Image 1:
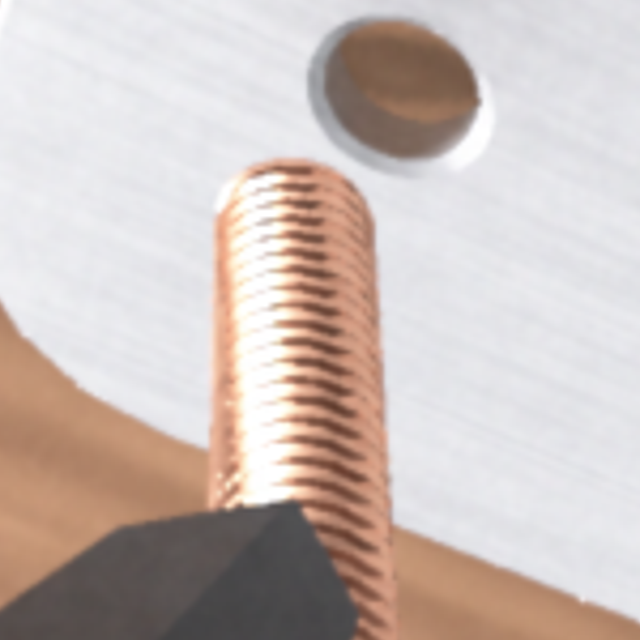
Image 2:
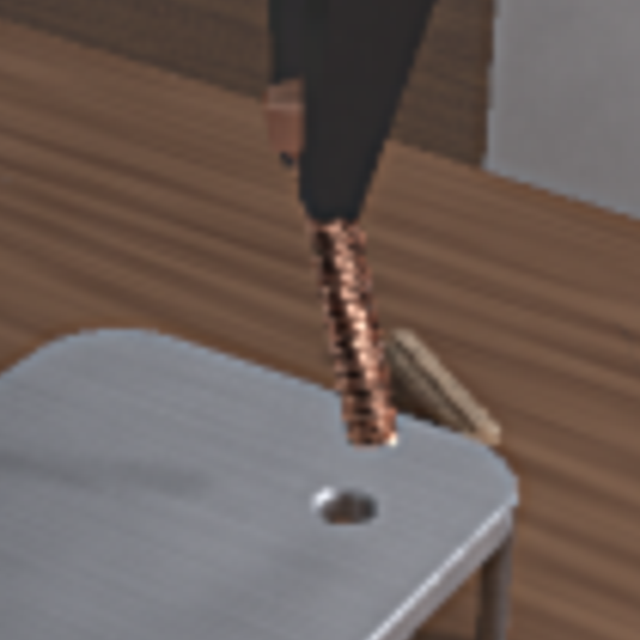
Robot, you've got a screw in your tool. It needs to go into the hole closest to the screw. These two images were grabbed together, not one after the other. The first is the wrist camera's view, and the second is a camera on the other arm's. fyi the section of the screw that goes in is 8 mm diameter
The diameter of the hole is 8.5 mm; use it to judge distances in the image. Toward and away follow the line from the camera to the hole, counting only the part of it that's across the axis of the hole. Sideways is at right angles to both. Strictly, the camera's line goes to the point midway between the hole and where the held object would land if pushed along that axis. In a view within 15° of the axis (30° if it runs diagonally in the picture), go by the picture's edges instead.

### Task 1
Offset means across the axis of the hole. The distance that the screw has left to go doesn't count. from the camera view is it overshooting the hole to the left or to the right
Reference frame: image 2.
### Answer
to the right
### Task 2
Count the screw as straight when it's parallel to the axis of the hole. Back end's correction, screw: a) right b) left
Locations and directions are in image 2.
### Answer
a
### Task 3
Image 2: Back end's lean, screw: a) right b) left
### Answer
b
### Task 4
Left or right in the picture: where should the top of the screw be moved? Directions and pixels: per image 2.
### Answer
Right
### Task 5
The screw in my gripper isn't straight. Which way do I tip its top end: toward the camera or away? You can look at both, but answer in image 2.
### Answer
Toward the camera.
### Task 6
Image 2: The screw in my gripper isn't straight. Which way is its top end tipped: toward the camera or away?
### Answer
Away from the camera.
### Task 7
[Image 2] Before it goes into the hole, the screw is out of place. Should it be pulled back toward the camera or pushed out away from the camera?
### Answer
Pulled back
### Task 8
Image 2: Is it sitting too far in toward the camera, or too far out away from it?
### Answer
Too far out away from it
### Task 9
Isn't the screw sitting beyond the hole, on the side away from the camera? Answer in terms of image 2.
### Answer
Yes
